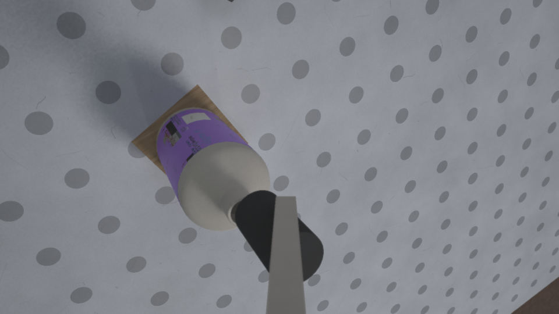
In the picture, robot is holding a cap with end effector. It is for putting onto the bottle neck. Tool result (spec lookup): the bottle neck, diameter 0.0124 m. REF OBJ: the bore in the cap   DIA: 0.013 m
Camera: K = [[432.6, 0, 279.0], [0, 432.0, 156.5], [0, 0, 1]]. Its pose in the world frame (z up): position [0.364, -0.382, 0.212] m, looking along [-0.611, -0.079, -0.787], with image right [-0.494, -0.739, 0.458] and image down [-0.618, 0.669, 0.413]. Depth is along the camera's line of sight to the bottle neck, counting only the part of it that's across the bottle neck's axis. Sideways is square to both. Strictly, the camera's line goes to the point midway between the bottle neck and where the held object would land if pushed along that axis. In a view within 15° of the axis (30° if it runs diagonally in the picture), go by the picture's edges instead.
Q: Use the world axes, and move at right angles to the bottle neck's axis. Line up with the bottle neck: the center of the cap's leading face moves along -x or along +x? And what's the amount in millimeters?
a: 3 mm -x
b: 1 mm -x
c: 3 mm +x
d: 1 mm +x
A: a
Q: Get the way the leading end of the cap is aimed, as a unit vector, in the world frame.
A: [-0.13, 0.01, -0.99]
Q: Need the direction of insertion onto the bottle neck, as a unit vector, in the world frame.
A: [-0.13, 0.00, -0.99]
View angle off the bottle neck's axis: 32.9 deg
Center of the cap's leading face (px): (258, 212)
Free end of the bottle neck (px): (243, 212)
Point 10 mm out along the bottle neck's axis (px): (252, 224)
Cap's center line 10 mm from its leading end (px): (269, 226)
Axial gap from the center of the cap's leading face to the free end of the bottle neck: 11 mm
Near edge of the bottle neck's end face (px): (235, 201)
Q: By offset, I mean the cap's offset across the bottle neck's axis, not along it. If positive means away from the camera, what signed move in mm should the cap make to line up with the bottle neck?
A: +3 mm
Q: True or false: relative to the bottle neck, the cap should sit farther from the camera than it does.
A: True
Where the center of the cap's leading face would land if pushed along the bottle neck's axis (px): (247, 199)
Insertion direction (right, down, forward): [-0.39, -0.33, 0.86]
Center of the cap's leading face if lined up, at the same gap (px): (254, 226)
